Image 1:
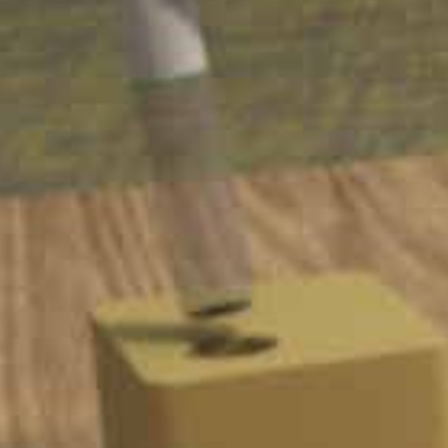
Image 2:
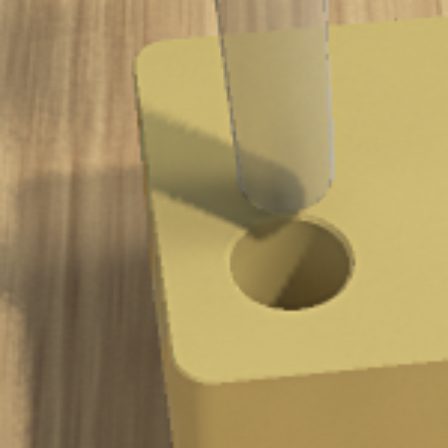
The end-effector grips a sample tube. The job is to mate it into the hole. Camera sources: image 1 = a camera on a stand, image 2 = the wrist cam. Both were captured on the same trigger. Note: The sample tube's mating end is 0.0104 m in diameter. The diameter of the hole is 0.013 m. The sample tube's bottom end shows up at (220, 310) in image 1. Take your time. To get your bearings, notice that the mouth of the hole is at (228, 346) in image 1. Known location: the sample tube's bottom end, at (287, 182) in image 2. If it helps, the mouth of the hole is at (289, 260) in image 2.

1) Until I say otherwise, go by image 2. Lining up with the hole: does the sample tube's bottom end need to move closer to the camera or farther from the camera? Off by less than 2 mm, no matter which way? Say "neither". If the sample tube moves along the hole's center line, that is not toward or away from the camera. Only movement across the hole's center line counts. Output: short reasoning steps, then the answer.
Image 2: tip at (287, 182), hole at (289, 260)
Image 1: tip at (220, 310), hole at (228, 346)
Let g be the gap along the axis, d the offset away from image 2's camera, and s the offset to the right in image 2
s ≈ -0.7 mm
In image 2 it looks 7.8 mm out along the axis: 0.7 g + 0.71 d = 7.8
In image 1 it looks 5.0 mm out along the axis: 0.97 g + 0.23 d = 5.0
Solving: g = 3.3 mm, d = 7.7 mm
Answer: Closer
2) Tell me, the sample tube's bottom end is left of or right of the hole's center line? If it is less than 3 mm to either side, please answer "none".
none
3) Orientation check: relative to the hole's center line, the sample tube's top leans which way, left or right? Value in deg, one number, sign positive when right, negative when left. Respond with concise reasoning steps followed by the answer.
Tip at (287, 182)
10 mm back along its center line: (279, 100)
If it were straight, that would be at (290, 102)
The difference has a component of 11.1 px left
At about 9.95 px/mm, that's 11.1 / 9.95 = 1.1 mm
Its top leans asin(1.1 / 10) = 6° that way, so its tip points right
Answer: -6
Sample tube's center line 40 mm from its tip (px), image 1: (158, 24)
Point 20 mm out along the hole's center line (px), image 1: (214, 201)
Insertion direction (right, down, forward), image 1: [0.07, 0.96, 0.27]
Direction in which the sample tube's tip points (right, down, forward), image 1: [0.18, 0.95, 0.25]
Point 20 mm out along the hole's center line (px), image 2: (297, 98)
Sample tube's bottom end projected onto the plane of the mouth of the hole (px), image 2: (285, 207)
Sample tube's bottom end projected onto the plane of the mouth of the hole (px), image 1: (222, 333)
